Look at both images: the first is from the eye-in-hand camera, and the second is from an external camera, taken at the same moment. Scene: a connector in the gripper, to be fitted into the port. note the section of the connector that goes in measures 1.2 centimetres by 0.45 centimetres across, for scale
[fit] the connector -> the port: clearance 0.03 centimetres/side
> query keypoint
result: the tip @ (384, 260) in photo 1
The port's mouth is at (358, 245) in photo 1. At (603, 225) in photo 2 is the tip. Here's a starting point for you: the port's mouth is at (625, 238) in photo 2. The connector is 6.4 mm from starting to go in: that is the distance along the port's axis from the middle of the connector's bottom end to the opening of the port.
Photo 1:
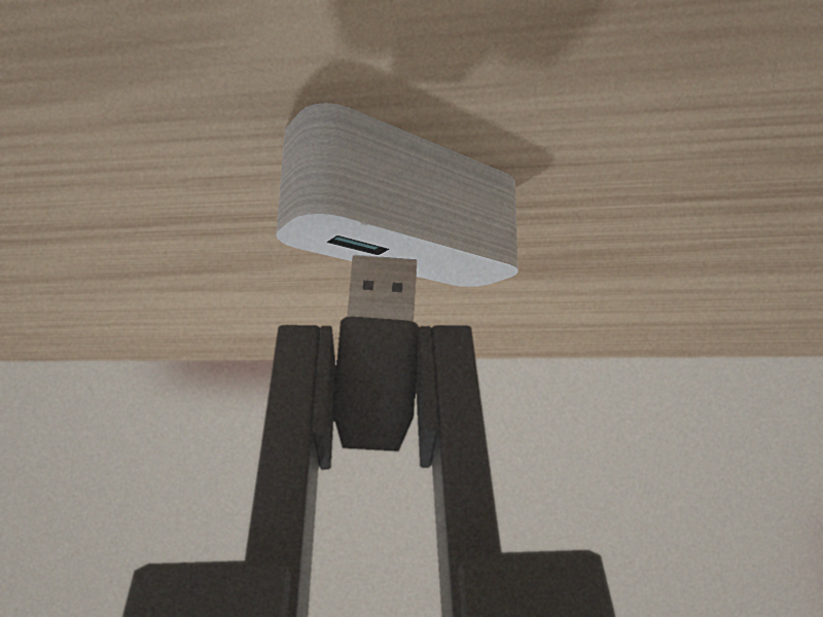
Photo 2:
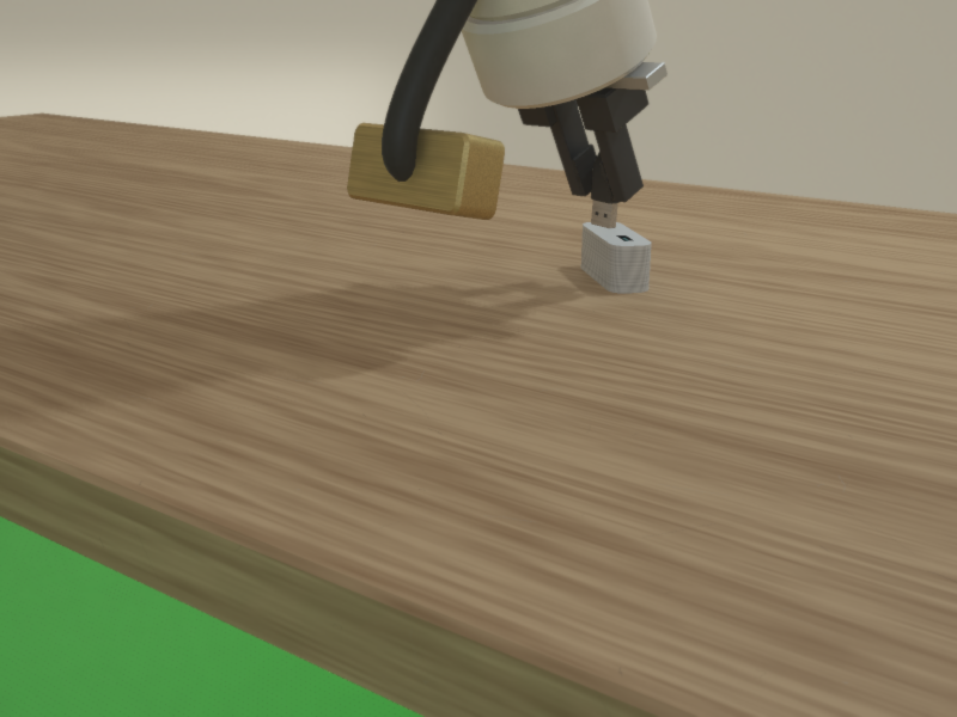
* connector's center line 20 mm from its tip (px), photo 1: (376, 366)
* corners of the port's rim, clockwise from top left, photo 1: (325, 242), (337, 234), (390, 249), (377, 255)
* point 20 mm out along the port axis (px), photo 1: (354, 340)
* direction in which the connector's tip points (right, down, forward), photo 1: [0.06, -0.98, 0.21]
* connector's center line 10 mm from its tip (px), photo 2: (605, 205)
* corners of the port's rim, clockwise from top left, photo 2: (615, 235), (625, 235), (634, 240), (624, 241)
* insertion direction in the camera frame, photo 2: [-0.01, 0.95, 0.32]
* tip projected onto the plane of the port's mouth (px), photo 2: (602, 239)
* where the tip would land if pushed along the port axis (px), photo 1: (385, 228)
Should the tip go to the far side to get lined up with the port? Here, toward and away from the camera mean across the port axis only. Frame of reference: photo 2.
yes
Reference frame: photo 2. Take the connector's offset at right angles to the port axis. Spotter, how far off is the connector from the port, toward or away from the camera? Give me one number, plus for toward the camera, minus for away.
+4.1 mm
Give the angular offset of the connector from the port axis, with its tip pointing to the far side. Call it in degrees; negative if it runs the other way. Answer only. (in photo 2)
0
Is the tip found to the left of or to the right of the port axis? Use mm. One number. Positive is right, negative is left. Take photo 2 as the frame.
-10.5
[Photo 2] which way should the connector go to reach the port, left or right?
right
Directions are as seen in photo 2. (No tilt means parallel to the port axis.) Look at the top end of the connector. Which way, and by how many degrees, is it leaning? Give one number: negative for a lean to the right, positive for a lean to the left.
-3°
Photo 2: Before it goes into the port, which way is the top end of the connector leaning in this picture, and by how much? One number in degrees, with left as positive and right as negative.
-3°
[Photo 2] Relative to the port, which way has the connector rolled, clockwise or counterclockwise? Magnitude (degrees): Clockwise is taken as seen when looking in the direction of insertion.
counterclockwise, 31°
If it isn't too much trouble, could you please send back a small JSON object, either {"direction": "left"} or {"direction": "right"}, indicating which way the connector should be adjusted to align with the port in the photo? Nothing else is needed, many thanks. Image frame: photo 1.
{"direction": "left"}
